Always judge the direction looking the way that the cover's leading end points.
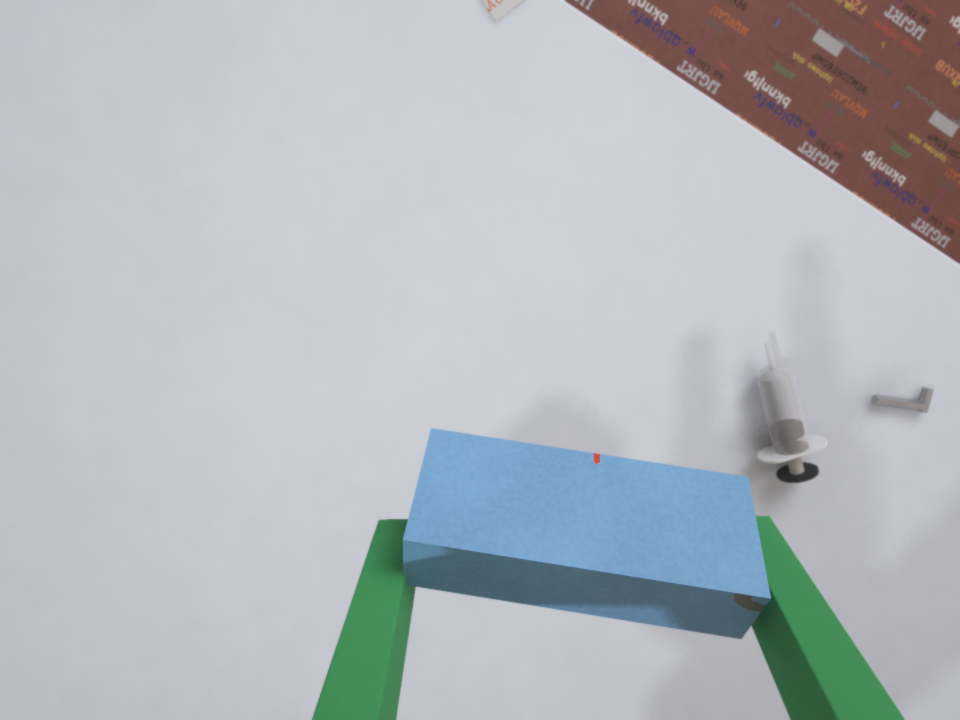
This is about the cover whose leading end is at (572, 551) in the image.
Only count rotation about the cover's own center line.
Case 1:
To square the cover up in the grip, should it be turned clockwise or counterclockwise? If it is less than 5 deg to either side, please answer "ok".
Counterclockwise
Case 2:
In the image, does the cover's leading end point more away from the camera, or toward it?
Away
